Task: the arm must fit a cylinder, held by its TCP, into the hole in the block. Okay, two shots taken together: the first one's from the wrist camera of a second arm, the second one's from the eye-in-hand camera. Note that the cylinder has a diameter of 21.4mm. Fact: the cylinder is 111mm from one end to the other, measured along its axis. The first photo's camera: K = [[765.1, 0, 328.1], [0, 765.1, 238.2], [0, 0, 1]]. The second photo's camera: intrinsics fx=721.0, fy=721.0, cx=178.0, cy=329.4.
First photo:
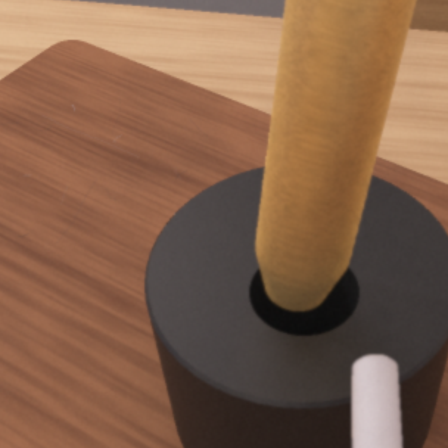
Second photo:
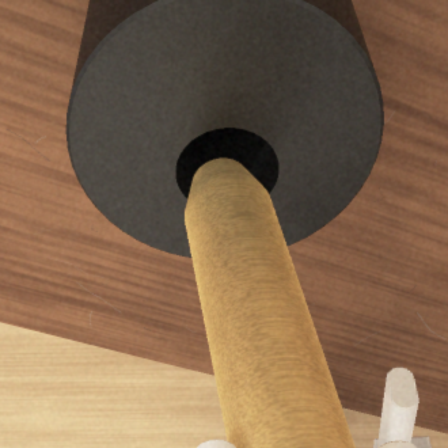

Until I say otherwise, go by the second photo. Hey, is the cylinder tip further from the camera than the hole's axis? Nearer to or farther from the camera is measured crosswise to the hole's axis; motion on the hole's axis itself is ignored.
yes

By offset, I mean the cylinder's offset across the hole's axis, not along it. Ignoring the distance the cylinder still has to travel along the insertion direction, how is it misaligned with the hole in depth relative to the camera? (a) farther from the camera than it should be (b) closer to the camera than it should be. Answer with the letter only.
a

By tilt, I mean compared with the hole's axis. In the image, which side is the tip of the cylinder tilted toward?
Left

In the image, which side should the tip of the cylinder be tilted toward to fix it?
Right

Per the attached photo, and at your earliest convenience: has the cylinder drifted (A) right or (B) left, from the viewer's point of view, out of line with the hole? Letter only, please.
B

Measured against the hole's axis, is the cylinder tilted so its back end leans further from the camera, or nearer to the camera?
nearer

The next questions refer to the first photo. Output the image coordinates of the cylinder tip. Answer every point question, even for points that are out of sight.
(296, 286)

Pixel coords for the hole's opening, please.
(304, 290)

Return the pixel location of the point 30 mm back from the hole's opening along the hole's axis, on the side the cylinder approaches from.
(304, 201)

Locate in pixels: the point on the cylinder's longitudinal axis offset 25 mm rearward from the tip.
(310, 210)

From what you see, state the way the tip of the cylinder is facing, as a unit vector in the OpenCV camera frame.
[-0.15, 0.69, 0.70]

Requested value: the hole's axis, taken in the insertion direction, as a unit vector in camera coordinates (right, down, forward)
[-0.03, 0.68, 0.74]

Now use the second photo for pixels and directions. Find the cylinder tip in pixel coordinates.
(220, 183)

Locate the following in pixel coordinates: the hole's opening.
(227, 172)

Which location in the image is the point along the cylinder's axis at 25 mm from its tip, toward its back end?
(236, 245)

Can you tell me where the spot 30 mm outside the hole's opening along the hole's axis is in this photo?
(231, 252)

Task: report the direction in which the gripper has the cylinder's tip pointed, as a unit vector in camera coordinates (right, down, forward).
[-0.11, -0.71, 0.69]

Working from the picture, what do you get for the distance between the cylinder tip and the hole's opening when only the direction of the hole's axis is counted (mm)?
3

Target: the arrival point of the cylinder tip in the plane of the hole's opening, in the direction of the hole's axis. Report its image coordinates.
(220, 176)

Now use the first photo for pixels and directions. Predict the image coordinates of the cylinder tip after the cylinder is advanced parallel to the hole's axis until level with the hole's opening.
(296, 293)

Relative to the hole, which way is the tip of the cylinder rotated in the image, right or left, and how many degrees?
Left, 7 degrees

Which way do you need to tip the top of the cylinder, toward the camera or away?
toward
